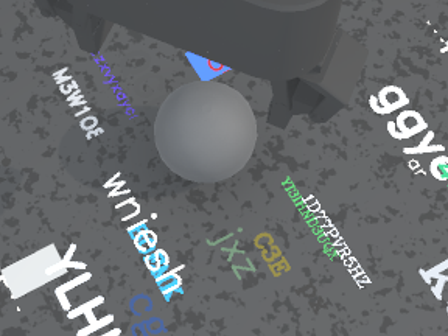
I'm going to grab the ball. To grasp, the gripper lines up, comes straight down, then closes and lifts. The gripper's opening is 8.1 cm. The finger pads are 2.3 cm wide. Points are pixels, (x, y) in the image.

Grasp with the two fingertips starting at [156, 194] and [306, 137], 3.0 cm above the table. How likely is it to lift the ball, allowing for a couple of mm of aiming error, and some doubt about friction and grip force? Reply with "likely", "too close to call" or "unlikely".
too close to call
